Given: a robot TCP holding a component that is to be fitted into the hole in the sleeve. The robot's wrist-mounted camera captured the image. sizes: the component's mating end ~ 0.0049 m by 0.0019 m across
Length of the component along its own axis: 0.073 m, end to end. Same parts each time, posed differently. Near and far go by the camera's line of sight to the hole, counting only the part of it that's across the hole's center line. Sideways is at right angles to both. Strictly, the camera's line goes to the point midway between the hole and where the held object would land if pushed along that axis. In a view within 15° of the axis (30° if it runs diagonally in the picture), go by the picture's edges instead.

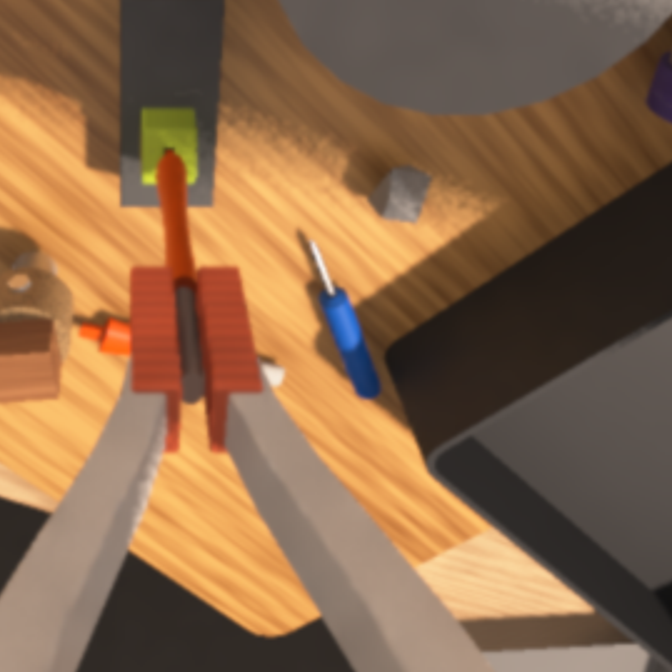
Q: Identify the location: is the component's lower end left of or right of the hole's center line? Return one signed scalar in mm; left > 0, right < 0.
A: 0.0
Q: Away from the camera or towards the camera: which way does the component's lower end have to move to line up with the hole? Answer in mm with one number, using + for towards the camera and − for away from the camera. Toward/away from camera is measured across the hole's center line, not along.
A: 0.0
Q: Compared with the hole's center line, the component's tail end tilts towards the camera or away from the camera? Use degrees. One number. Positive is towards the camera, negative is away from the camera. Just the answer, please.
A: 0
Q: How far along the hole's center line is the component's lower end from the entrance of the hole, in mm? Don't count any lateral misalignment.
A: 0.1 mm

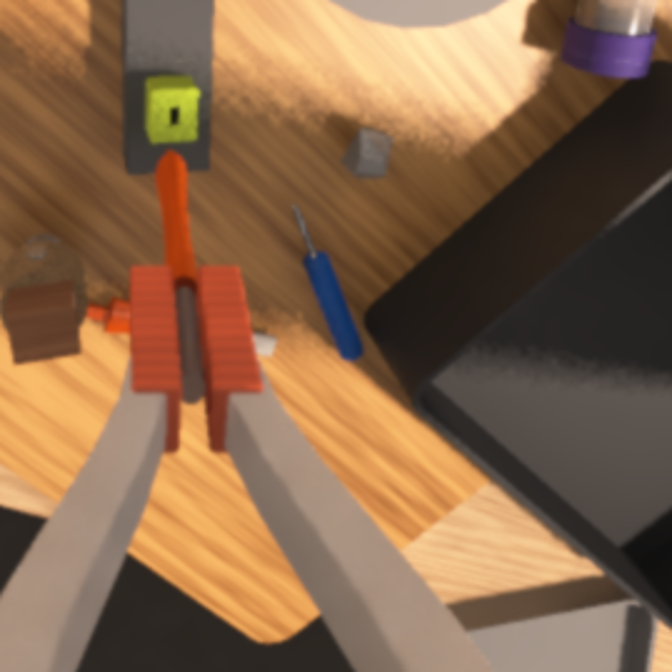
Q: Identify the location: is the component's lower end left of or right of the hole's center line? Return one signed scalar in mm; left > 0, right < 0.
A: 5.6
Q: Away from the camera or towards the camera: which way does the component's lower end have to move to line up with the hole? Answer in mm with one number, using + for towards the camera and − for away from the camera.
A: -2.4
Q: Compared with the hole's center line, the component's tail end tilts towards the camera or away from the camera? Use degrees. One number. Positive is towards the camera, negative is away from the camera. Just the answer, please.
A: -5
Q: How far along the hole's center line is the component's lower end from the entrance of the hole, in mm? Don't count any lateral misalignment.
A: 28.0 mm

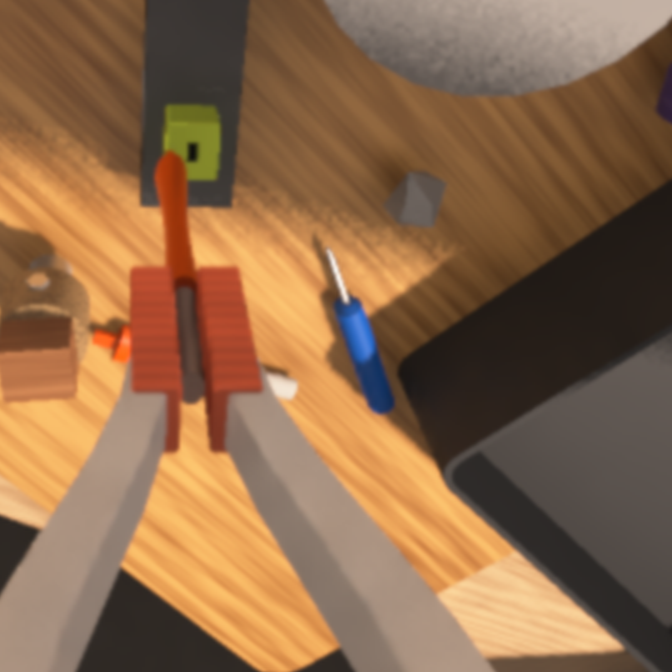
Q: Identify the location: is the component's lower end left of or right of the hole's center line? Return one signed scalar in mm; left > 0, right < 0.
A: 6.3
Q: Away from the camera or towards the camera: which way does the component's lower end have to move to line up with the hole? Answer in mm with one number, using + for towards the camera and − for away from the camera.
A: -1.3
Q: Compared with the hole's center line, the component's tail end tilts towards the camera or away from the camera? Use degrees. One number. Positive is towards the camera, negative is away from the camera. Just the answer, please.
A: -3
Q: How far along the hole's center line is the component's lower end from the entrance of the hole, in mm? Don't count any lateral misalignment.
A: 3.4 mm

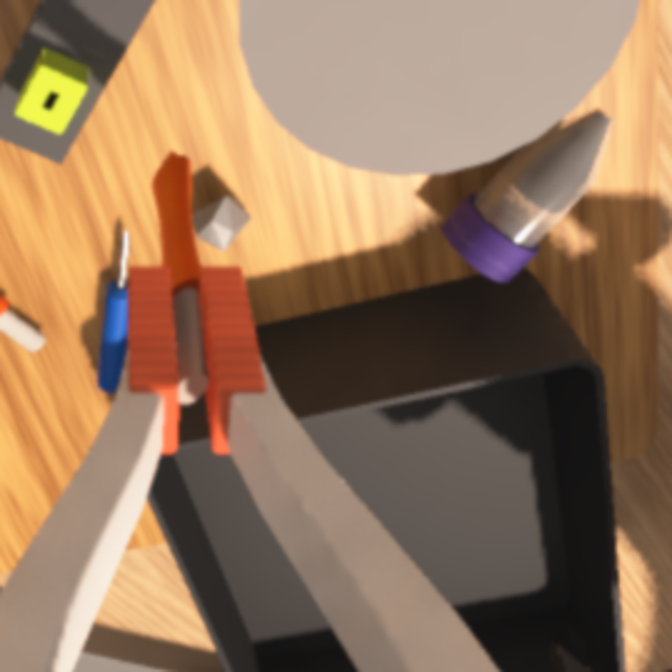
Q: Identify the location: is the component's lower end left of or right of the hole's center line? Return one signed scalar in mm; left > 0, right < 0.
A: -32.5
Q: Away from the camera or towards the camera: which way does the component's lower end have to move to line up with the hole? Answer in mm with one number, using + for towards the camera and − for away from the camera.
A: 9.4
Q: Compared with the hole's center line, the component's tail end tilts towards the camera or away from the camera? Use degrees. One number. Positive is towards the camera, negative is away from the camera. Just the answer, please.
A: 0
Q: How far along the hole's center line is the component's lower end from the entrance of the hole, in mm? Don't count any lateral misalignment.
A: 11.7 mm

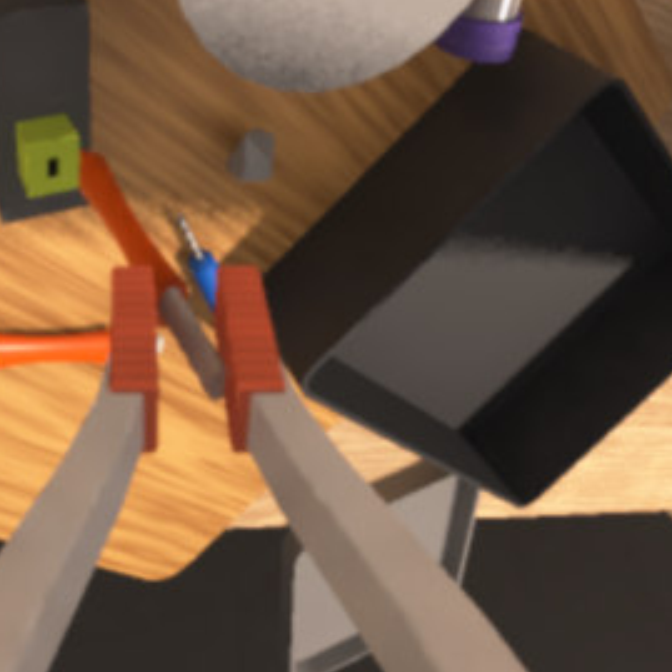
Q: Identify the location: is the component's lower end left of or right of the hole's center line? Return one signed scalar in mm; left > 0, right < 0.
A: -8.0
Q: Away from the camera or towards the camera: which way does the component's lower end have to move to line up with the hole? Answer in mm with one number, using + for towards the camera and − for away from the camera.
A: -2.6
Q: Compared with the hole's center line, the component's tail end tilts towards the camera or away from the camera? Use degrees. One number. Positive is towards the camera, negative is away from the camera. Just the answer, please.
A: -2
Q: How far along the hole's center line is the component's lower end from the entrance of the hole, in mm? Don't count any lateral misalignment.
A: 4.8 mm

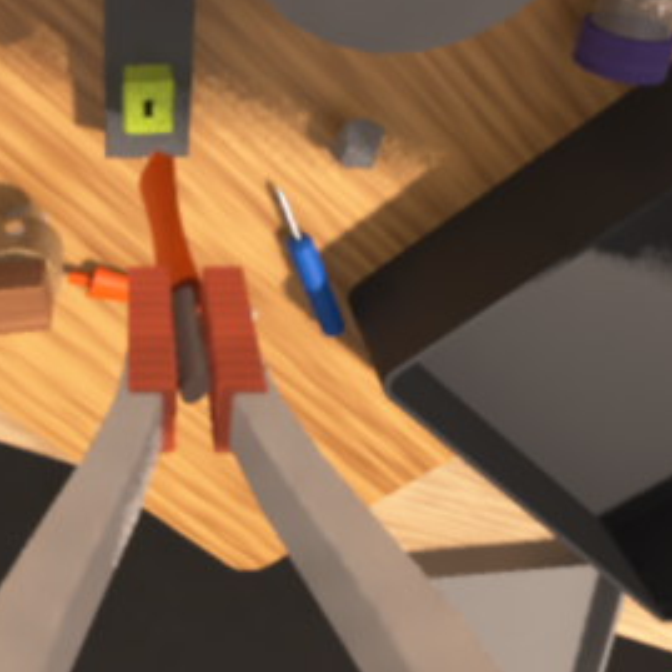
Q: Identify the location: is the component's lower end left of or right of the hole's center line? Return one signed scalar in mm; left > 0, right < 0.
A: 0.1
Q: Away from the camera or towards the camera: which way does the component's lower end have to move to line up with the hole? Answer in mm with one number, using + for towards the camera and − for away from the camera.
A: -0.1
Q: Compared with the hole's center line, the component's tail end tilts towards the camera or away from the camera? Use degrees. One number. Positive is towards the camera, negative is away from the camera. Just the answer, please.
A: 0
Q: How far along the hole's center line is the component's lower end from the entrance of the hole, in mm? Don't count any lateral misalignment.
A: 26.0 mm

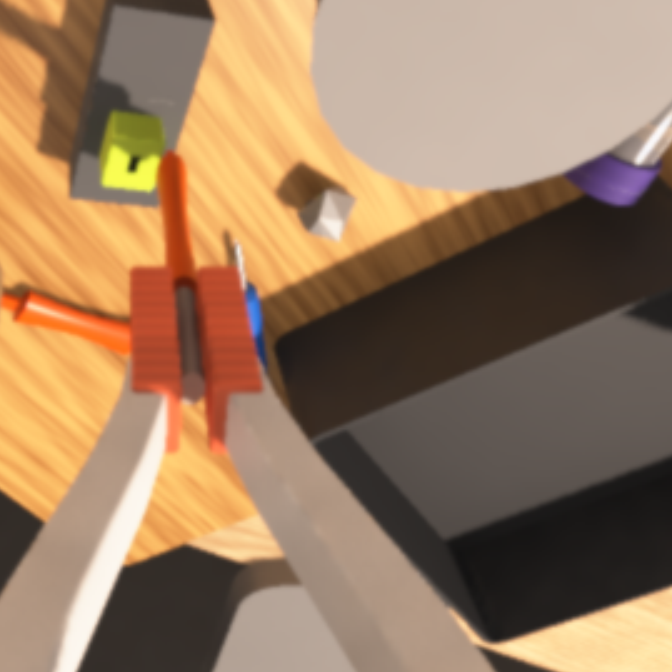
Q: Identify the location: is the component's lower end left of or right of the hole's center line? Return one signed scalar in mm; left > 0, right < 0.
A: -9.8
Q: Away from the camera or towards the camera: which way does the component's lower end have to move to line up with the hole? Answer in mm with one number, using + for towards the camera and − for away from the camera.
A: -1.8
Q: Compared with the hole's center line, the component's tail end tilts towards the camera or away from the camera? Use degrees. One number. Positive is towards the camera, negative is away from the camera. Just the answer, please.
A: 7
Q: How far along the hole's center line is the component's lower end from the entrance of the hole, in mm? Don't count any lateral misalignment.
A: 1.5 mm

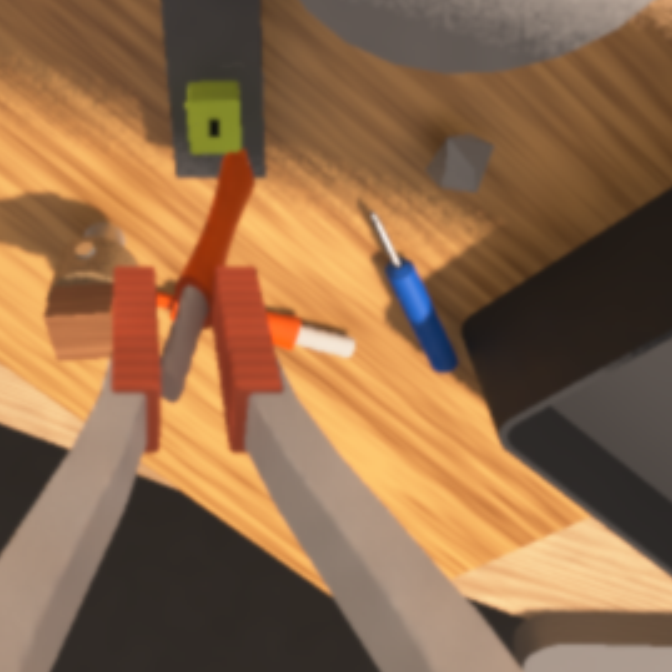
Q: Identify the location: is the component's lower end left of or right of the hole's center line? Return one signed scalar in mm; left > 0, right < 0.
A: -7.9
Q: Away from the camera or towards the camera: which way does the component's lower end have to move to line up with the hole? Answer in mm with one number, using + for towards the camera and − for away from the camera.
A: 0.8
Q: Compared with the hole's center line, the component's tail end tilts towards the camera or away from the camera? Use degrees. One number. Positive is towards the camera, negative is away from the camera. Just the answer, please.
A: -1
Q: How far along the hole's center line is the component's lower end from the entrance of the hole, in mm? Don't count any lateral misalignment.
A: 12.4 mm
